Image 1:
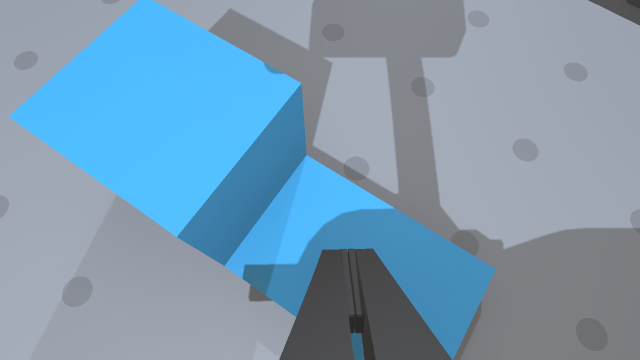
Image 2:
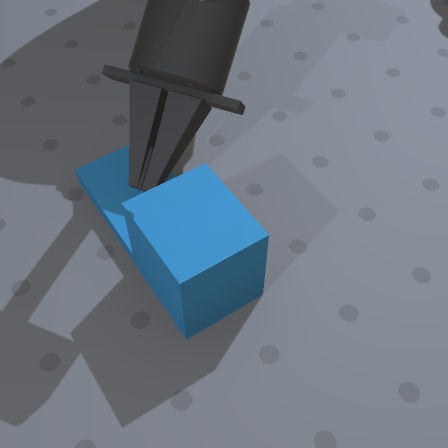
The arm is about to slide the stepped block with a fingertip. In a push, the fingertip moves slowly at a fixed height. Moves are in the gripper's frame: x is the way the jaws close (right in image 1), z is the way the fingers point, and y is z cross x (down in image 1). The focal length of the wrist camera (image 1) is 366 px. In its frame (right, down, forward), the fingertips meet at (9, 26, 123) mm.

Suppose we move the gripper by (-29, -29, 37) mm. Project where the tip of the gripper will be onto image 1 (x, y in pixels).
(266, 133)

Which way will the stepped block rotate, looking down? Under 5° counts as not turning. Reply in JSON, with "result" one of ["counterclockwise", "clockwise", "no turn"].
{"result": "counterclockwise"}

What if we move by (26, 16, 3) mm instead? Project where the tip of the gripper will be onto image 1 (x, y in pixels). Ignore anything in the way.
(416, 281)
